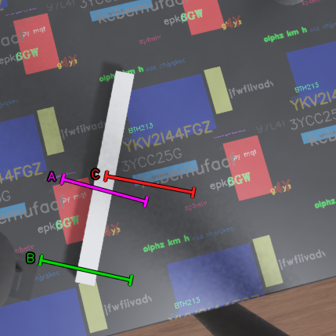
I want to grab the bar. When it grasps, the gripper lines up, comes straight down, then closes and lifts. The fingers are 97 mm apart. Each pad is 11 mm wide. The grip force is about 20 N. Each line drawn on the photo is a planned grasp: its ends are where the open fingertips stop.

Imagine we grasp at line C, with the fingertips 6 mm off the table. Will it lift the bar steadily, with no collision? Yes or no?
No
